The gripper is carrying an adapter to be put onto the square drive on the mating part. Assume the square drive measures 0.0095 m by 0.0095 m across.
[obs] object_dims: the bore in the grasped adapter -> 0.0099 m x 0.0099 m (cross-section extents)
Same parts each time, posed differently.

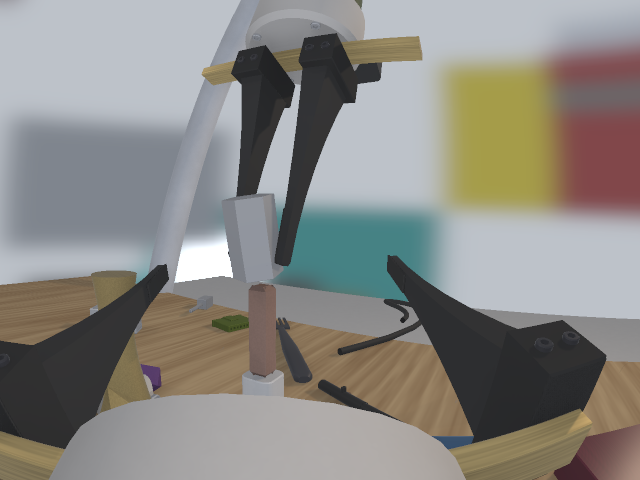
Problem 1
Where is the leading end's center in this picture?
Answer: (258, 274)
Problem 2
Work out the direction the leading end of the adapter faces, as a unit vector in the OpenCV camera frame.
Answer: [0.10, 0.97, 0.22]

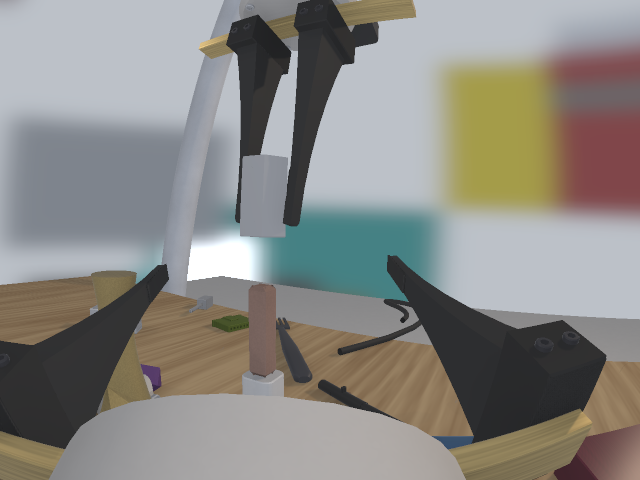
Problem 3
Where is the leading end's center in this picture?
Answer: (263, 236)
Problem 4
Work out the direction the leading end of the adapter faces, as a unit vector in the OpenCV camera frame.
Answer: [-0.03, 1.00, 0.05]

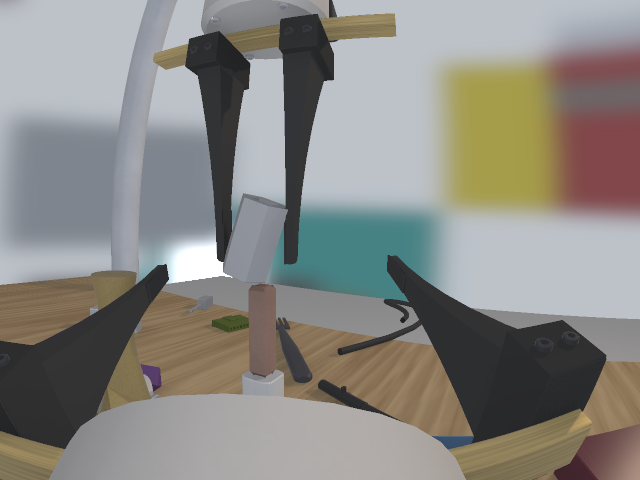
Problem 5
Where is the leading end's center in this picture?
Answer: (243, 273)
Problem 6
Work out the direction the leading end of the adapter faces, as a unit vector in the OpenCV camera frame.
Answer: [-0.32, 0.93, 0.19]

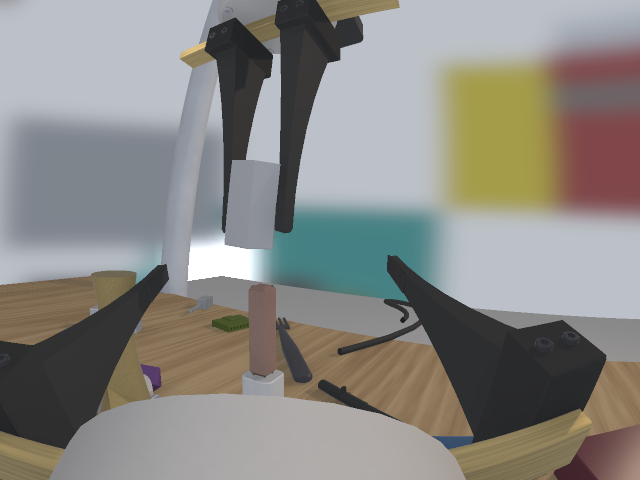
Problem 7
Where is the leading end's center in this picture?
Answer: (249, 245)
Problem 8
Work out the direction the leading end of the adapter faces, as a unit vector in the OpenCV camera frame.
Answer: [-0.10, 0.99, 0.09]

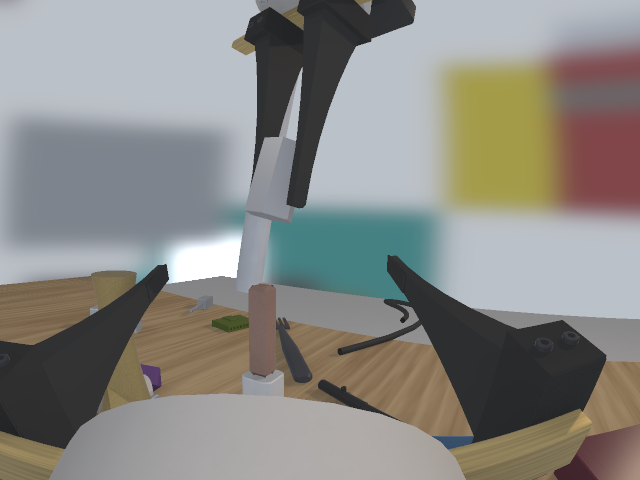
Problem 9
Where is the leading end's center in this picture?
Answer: (268, 217)
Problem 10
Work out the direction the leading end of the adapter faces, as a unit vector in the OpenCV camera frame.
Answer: [-0.23, 0.97, -0.08]

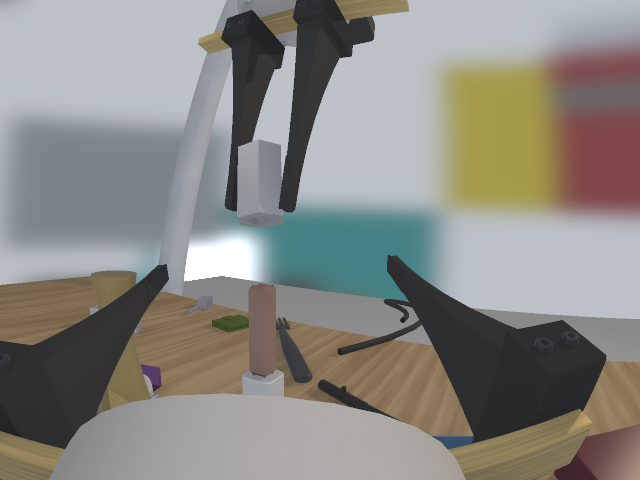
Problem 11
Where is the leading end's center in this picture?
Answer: (261, 220)
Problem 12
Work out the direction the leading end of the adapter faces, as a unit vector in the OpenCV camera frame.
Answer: [0.07, 0.96, -0.25]
